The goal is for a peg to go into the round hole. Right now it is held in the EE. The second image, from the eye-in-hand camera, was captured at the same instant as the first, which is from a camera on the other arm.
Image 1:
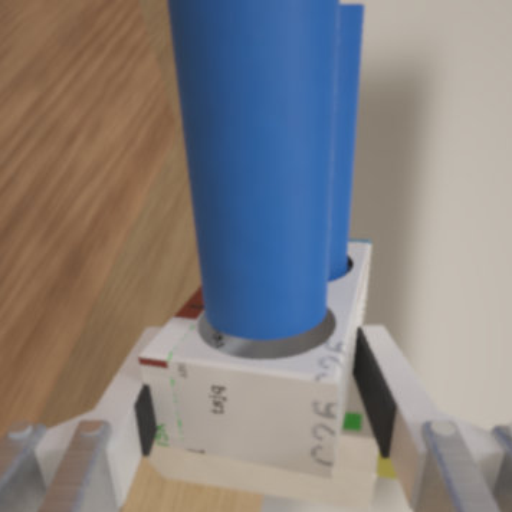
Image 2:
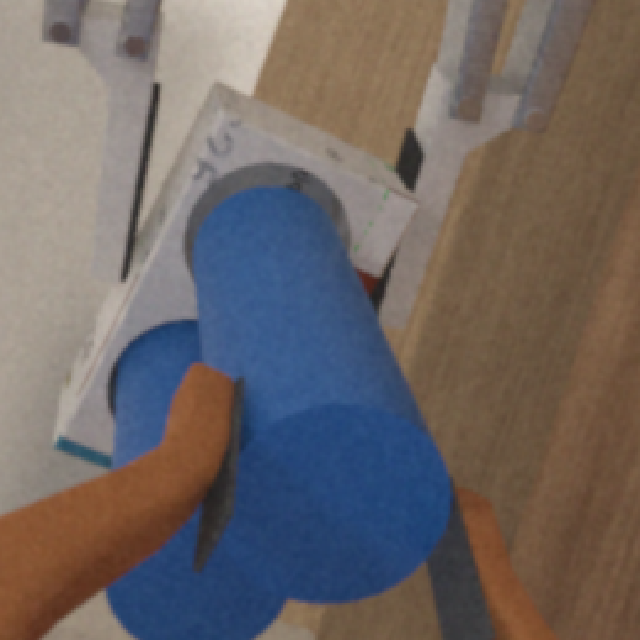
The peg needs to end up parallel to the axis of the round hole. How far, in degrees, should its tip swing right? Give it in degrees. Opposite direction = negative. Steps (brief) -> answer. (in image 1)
Tip at (265, 307)
50 mm back along its center line: (256, 87)
If it were straight, that would be at (257, 87)
The difference has a component of 1.1 px left
At about 4.98 px/mm, that's 1.1 / 4.98 = 0.2 mm
Its tail end leans asin(0.2 / 50) = 0° that way
=> 0
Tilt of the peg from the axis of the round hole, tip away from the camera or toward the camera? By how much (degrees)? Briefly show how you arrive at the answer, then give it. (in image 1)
If it were straight, the peg would be seen about 62° from end-on
It's seen about 62° from end-on
Its tail end leans 62 - 62 = 0°
=> 0°
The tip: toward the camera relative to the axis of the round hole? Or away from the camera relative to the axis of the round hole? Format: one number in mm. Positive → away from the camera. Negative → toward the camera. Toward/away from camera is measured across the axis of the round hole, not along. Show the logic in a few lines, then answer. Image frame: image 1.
Image 1: tip at (265, 307), round hole at (266, 320)
Image 2: tip at (267, 257), round hole at (267, 243)
Let g be the gap along the axis, d the offset away from image 1's camera, and s the offset to the right in image 1
s ≈ -0.1 mm
In image 1 it looks 3.4 mm out along the axis: 0.87 g + 0.49 d = 3.4
In image 2 it looks 2.8 mm out along the axis: 0.36 g + 0.85 d - 0.39 s = 2.8
Solving: g = 2.7 mm, d = 2.1 mm
=> 2.1
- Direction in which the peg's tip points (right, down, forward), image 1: [0.06, 0.84, 0.54]
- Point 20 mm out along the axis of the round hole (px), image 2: (276, 279)
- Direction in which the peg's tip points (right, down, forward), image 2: [-0.07, -0.36, 0.93]
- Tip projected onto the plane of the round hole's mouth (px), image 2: (266, 252)
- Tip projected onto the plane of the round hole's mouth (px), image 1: (265, 316)
